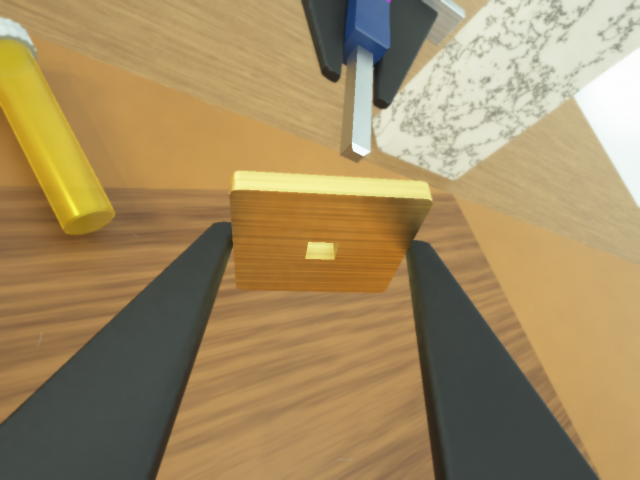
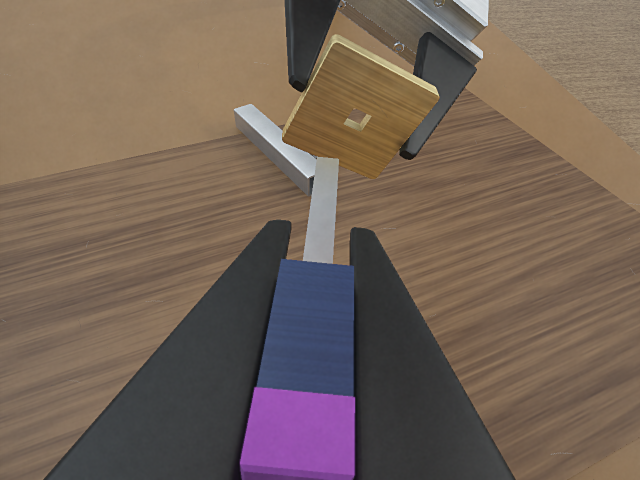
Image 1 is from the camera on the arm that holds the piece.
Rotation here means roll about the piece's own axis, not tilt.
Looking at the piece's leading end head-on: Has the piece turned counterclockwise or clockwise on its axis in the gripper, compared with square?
counterclockwise

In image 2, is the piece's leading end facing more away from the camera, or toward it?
toward

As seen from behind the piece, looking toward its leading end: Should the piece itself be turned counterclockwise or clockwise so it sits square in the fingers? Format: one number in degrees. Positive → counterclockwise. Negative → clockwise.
4

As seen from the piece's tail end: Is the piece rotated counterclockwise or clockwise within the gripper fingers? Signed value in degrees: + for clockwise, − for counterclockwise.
4

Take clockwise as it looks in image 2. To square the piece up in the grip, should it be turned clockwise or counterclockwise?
clockwise
